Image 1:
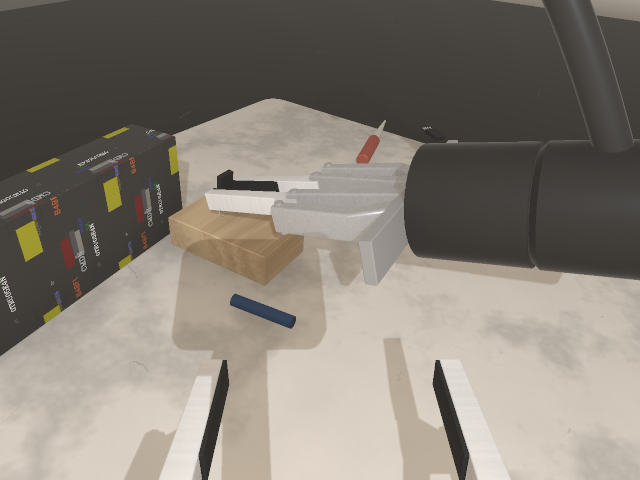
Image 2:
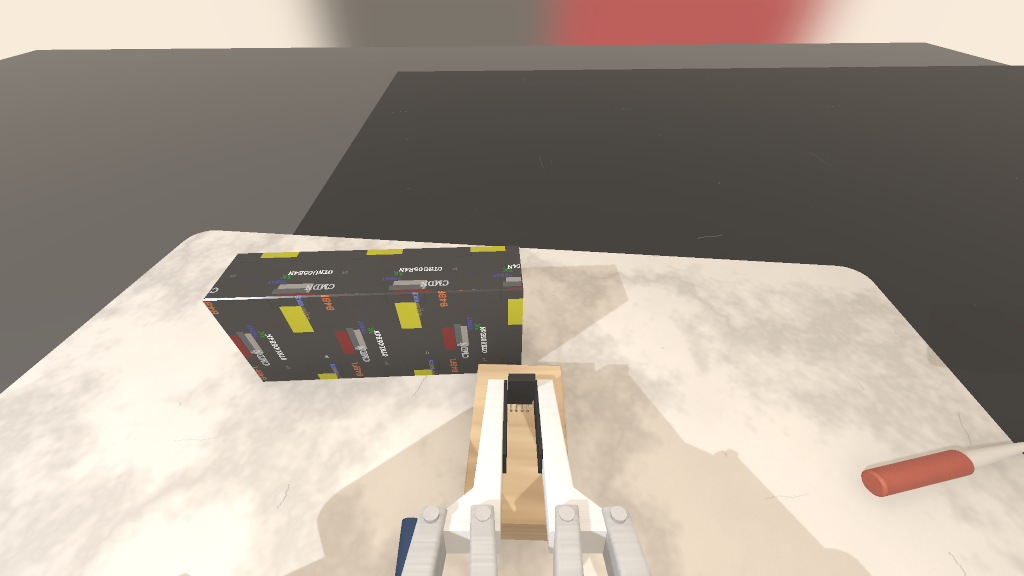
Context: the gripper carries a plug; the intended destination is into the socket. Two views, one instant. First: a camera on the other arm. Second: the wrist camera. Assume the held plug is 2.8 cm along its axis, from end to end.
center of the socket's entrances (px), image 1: (223, 215)
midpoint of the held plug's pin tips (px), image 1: (223, 212)
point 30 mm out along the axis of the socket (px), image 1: (221, 173)
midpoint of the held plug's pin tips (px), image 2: (519, 408)
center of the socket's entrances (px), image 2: (519, 410)
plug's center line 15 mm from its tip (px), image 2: (520, 392)
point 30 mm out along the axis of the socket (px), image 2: (520, 372)
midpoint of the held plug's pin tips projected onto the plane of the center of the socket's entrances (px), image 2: (519, 410)
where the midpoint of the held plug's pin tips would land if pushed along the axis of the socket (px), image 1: (223, 215)
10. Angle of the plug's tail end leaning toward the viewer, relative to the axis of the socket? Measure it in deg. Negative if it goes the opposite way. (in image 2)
+5
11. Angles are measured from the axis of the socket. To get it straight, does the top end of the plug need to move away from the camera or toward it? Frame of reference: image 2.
Away
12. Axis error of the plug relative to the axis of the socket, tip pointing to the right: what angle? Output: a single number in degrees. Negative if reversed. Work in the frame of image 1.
-5
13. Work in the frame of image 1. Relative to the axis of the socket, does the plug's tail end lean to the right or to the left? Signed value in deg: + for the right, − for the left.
+5
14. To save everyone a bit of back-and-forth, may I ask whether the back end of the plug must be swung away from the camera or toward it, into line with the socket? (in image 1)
Away
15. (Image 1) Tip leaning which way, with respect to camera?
Away from the camera.
